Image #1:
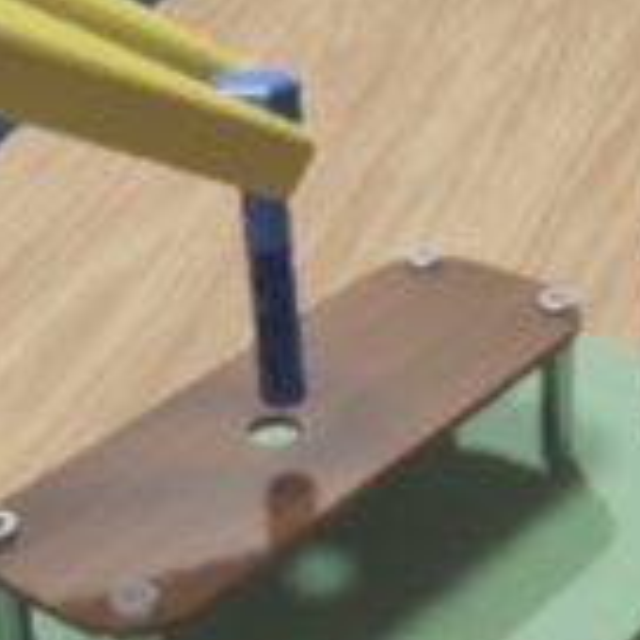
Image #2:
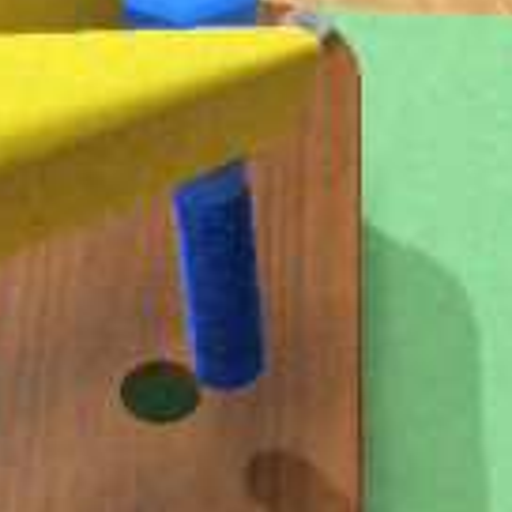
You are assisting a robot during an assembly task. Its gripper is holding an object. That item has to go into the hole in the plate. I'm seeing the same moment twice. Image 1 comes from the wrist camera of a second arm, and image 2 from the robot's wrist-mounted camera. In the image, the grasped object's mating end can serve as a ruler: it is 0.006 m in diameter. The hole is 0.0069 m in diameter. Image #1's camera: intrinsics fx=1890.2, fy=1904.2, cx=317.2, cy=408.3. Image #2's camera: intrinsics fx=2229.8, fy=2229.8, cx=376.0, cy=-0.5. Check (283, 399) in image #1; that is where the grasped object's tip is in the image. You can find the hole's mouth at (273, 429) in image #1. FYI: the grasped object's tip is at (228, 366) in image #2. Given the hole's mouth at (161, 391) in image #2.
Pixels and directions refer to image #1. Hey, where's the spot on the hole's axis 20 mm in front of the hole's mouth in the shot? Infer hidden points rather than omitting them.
(261, 288)
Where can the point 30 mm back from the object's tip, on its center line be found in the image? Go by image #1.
(260, 160)
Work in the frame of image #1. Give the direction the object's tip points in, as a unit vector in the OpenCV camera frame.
[0.08, 0.91, 0.41]
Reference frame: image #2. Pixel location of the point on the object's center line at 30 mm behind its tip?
(200, 78)
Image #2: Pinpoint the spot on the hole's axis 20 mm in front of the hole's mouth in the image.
(162, 230)
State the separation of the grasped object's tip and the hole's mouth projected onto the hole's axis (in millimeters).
8.2 mm
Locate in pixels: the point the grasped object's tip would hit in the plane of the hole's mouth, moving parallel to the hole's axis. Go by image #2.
(226, 429)
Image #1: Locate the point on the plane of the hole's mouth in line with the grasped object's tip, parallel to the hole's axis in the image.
(288, 456)
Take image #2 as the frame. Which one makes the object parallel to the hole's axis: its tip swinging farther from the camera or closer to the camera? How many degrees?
Farther, 5 deg
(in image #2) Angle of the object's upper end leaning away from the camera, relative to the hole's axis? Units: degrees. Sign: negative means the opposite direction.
5
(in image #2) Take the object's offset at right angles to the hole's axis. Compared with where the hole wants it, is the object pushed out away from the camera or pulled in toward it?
Pulled in
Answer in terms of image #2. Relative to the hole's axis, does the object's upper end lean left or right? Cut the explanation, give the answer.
Left
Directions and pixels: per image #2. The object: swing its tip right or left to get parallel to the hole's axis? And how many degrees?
Left, 5 deg
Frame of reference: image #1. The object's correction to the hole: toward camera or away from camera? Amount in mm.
Away from camera, 6.6 mm.
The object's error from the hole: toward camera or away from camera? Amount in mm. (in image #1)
Toward camera, 6.6 mm.
